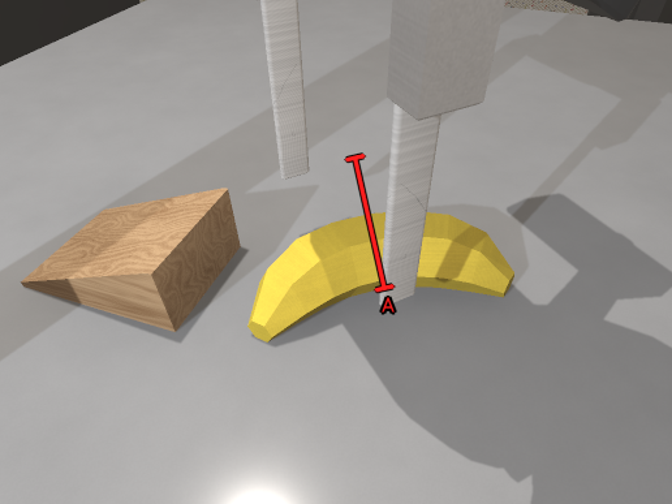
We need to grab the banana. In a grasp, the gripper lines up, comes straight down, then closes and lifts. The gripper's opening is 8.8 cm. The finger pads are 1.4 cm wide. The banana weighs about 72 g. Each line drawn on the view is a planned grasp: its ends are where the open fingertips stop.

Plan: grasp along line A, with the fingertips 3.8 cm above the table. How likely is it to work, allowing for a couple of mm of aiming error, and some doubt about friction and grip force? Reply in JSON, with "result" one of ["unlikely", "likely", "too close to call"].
{"result": "unlikely"}
